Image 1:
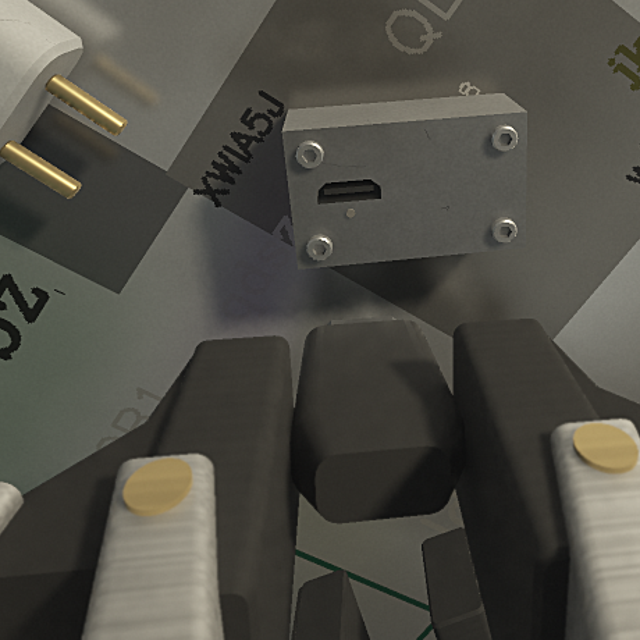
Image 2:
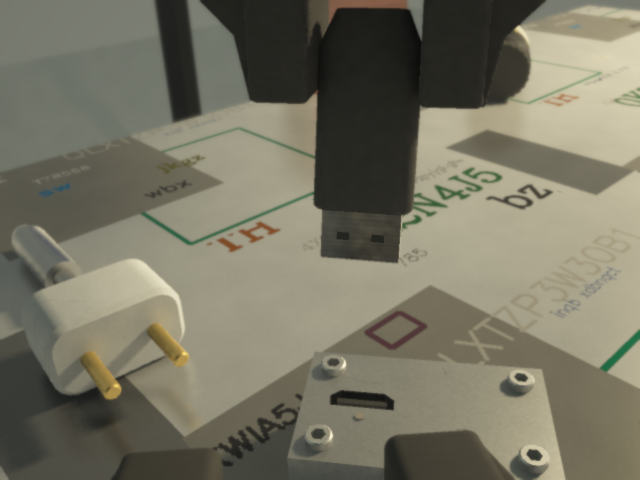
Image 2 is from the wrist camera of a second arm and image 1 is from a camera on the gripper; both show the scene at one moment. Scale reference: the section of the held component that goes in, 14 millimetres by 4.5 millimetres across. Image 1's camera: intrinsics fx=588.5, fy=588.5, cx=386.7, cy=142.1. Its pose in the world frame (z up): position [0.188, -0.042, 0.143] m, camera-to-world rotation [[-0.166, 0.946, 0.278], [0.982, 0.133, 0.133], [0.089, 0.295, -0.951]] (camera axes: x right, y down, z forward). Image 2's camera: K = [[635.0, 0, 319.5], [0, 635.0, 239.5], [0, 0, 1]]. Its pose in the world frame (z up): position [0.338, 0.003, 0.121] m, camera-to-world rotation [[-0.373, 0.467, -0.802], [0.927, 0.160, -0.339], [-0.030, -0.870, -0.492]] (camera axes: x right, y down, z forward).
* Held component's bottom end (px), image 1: [362, 331]
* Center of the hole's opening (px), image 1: [348, 191]
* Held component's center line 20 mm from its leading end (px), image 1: [369, 382]
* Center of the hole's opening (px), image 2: [361, 399]
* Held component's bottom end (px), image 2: [360, 257]
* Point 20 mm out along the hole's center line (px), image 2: [362, 328]
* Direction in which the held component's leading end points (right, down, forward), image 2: [-0.04, 0.97, 0.22]
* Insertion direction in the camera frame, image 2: [0.03, 0.87, 0.49]
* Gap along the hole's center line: 41.8 mm
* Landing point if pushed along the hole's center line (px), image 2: [360, 425]
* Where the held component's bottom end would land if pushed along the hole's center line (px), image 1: [353, 222]

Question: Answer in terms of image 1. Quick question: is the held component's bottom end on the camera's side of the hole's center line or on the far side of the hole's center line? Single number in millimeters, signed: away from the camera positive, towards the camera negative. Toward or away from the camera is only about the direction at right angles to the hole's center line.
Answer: +7.6

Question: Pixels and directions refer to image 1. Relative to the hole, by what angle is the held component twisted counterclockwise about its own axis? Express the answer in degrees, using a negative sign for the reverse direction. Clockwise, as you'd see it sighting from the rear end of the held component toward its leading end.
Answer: -2

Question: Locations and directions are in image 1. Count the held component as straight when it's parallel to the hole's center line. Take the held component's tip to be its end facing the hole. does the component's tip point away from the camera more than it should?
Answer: yes

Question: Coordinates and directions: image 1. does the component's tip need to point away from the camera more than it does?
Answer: no

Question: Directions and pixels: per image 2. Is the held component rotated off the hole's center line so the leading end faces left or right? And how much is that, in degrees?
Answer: 3 degrees left

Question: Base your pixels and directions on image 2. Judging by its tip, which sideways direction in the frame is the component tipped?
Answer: Left
